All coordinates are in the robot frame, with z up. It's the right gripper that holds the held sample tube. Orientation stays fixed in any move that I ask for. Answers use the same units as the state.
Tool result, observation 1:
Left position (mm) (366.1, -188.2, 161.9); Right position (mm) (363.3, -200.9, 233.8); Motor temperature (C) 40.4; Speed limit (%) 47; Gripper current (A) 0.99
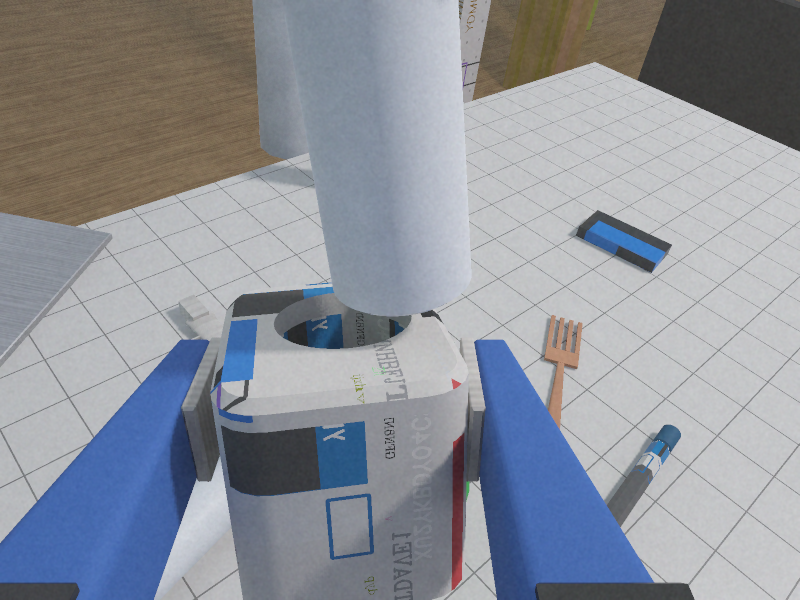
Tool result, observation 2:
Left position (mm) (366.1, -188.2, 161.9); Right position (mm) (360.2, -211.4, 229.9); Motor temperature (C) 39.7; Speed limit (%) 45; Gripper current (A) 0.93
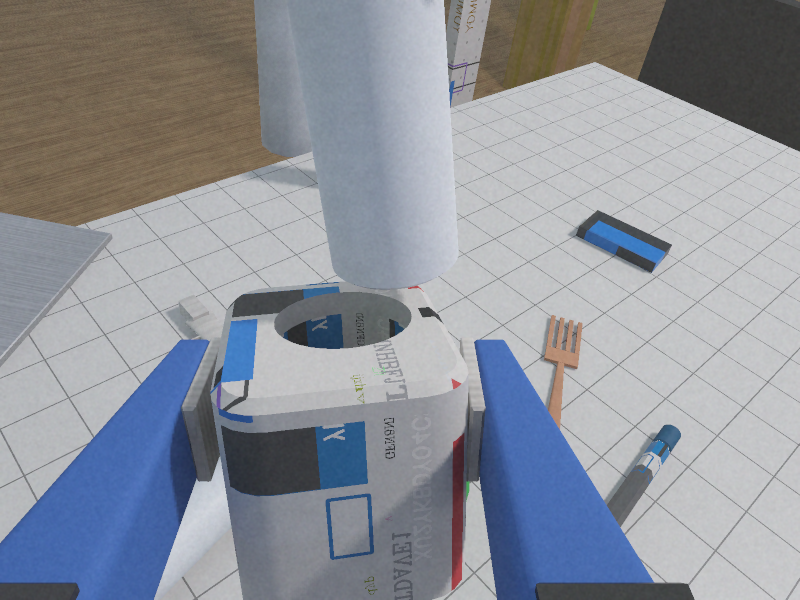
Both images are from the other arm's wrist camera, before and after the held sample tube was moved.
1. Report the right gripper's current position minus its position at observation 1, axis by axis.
(-3.1, -10.5, -3.9)

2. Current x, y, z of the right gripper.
(360.2, -211.4, 229.9)

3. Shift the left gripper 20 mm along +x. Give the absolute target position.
(386.1, -188.2, 161.9)
